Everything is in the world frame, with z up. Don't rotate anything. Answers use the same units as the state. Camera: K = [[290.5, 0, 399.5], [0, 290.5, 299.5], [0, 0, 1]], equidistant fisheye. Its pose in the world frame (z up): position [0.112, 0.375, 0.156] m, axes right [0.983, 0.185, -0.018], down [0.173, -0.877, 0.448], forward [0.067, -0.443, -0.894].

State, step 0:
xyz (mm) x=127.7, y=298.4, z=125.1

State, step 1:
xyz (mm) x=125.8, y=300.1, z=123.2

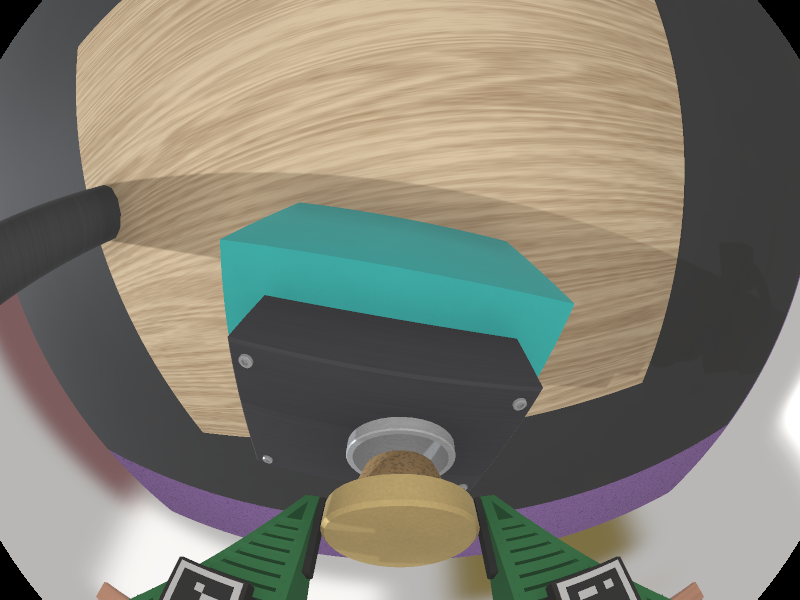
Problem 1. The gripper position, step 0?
x=127.7, y=298.4, z=125.1
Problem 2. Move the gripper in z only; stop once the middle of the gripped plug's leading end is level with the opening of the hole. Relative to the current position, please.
x=0.0, y=0.0, z=-3.0
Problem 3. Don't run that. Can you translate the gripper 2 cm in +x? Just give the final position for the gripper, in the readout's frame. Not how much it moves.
x=145.8, y=300.1, z=123.2
